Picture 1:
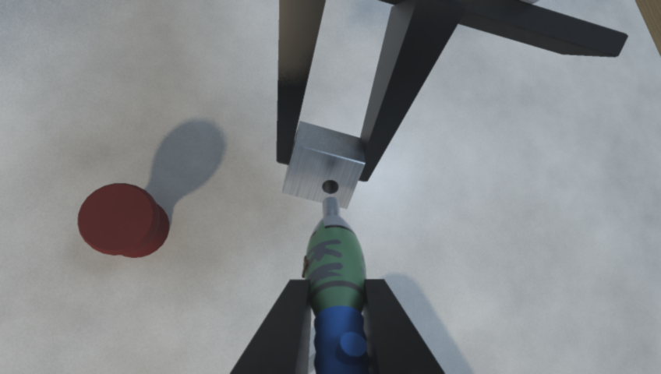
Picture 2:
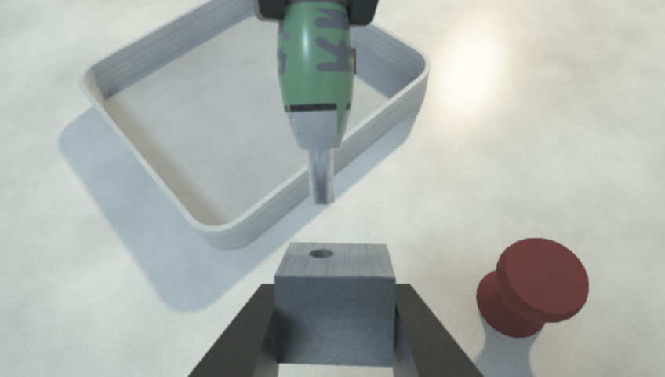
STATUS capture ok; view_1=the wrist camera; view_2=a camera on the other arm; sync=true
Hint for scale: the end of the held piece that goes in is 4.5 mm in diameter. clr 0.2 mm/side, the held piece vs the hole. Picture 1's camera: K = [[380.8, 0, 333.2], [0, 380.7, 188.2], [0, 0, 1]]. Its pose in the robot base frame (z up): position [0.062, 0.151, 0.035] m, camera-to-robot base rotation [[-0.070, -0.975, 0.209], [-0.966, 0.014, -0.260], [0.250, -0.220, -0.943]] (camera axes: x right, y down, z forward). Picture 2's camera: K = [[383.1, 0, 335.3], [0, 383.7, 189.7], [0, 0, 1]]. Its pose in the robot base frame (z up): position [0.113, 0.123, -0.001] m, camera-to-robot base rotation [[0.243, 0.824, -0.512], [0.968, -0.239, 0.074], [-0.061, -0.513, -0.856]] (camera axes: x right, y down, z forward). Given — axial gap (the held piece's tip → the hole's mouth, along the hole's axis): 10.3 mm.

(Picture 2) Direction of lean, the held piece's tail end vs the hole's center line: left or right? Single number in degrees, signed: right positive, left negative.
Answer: -3

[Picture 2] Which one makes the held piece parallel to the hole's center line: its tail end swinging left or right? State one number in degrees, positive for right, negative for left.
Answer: +3

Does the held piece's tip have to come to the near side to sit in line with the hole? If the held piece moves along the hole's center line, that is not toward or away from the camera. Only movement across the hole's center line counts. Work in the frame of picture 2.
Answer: No

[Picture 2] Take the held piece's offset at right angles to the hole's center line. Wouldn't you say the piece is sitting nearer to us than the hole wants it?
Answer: Yes

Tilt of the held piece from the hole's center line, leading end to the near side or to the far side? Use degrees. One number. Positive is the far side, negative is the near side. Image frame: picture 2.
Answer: 0
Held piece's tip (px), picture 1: (330, 203)
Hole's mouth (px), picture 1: (330, 187)
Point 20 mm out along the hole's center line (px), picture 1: (329, 231)
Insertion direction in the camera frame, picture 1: [0.00, -0.54, 0.84]
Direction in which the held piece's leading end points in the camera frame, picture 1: [-0.05, -0.55, 0.84]
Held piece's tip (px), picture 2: (322, 201)
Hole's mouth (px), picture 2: (321, 253)
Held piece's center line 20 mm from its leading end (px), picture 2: (316, 87)
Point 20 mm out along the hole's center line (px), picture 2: (321, 147)
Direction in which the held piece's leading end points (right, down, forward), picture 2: [0.04, 0.98, 0.20]
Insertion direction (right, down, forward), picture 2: [-0.01, 0.98, 0.20]
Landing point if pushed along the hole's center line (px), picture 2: (322, 256)
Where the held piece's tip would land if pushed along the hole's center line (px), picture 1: (330, 182)

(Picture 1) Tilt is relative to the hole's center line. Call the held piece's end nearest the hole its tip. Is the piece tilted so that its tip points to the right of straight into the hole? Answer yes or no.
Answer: no

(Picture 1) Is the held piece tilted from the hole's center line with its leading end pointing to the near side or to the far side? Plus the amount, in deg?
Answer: 0°
